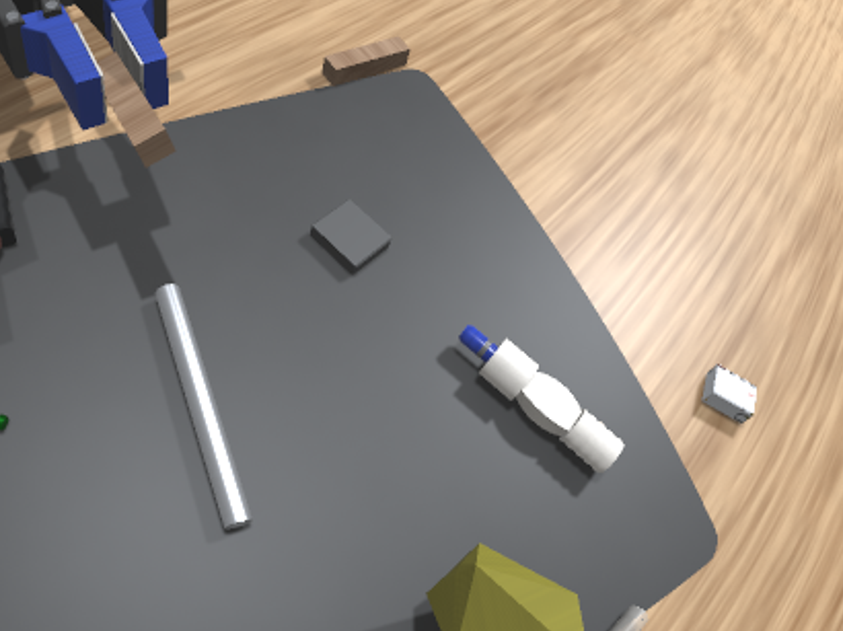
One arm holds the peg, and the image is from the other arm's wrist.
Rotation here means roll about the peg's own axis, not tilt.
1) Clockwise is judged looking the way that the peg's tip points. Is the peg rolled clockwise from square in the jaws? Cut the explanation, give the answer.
yes
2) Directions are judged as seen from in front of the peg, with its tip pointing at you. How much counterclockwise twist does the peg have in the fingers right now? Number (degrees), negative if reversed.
17
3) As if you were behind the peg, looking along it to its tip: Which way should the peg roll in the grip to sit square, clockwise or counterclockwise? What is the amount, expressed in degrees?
17° counterclockwise
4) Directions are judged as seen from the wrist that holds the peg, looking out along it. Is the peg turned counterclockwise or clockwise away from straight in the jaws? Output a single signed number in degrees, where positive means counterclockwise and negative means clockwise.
-17
